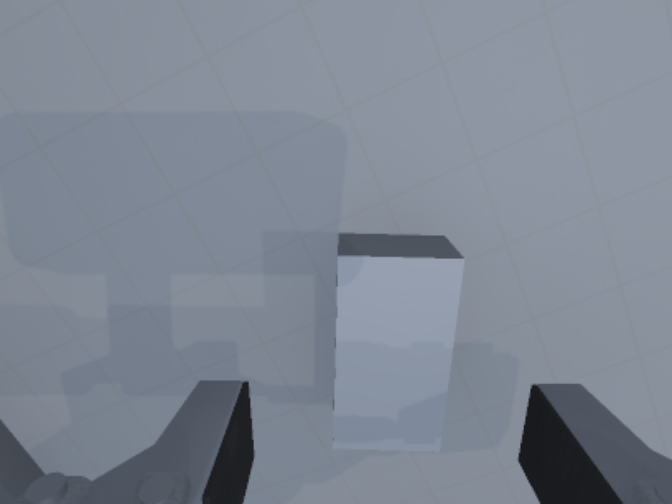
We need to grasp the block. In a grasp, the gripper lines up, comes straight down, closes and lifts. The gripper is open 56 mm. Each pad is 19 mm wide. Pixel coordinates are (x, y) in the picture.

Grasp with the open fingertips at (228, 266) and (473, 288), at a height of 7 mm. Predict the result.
It's held firmly, and lifts cleanly.
